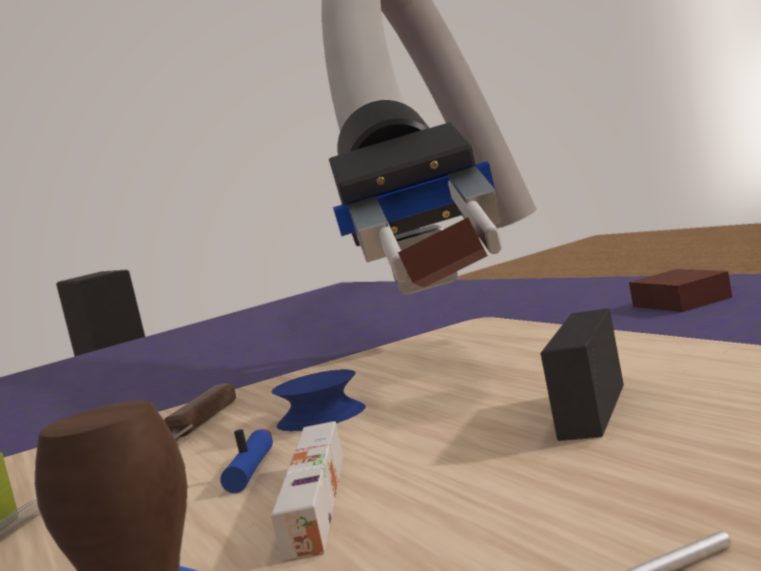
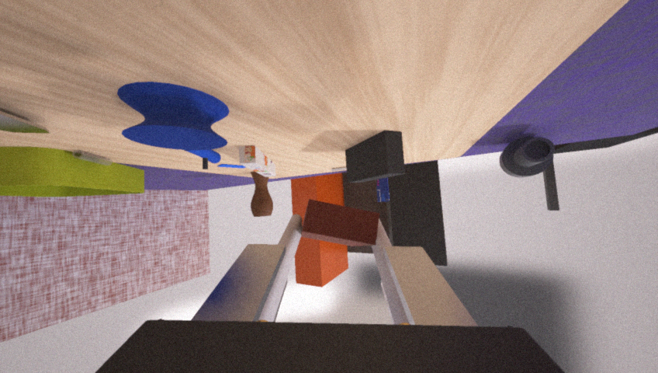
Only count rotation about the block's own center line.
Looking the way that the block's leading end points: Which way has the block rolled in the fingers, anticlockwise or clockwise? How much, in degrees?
9° clockwise
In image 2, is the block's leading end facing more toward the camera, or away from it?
away
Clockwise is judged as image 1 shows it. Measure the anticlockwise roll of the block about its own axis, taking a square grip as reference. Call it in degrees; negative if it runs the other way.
9
